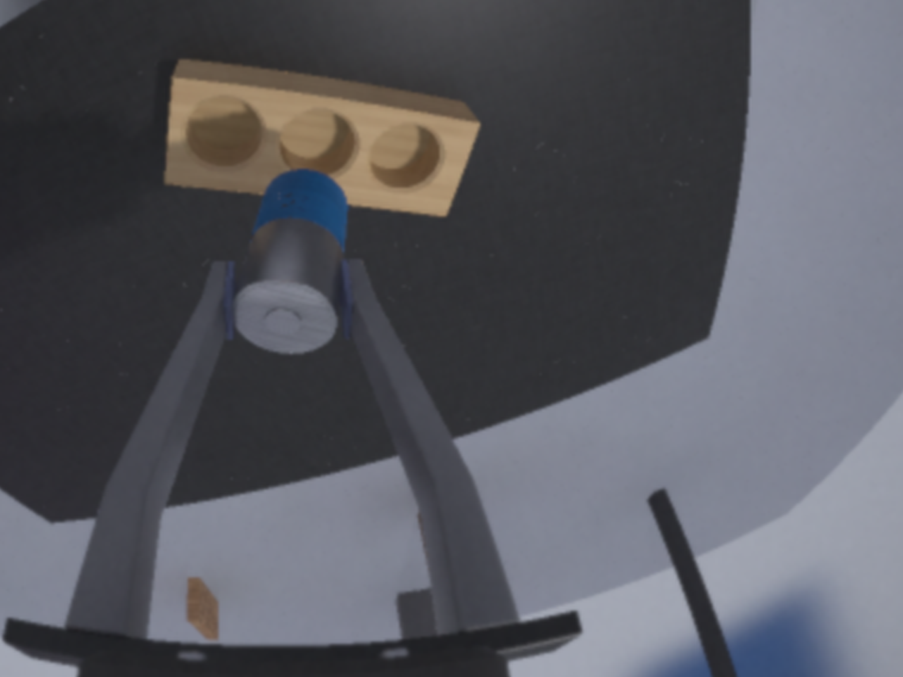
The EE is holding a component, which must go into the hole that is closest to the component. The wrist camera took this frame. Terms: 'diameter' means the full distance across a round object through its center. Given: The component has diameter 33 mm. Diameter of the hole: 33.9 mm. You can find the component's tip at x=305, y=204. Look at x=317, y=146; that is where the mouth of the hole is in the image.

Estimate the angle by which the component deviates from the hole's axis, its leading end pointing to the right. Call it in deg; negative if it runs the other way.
11
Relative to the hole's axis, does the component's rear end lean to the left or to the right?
Left
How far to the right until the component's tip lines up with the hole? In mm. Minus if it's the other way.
9.2
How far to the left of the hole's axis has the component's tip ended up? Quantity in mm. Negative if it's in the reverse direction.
9.2
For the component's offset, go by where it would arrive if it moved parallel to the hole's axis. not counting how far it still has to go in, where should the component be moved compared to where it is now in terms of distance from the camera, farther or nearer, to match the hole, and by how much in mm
nearer, 3.0 mm
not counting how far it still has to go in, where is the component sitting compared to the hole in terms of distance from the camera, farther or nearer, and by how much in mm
farther, 3.0 mm
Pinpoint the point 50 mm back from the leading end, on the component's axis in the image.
x=288, y=294
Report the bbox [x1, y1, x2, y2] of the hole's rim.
[279, 112, 355, 179]
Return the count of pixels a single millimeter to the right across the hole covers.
2.3
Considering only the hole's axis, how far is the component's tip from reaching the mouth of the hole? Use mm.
38.8 mm
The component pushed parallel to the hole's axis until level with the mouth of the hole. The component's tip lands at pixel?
x=298, y=156
